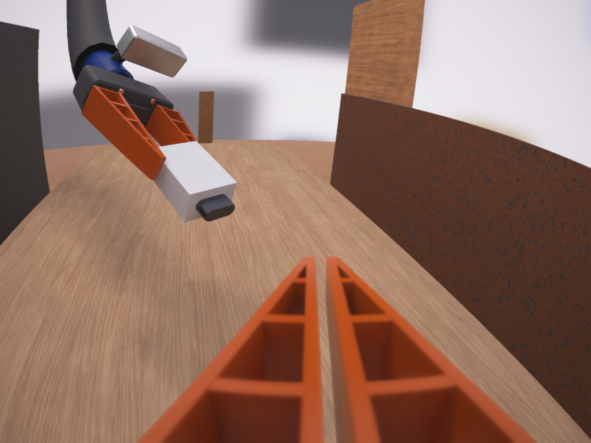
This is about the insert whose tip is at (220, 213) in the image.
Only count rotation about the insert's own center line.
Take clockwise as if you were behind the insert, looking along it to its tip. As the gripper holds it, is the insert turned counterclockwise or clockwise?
Clockwise
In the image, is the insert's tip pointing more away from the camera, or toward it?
Toward
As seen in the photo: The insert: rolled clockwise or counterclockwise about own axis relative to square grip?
Counterclockwise
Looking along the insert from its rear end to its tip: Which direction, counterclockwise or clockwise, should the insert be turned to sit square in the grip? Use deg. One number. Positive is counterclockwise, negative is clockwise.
+21
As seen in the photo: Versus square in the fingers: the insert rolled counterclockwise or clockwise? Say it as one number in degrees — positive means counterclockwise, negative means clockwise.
+21
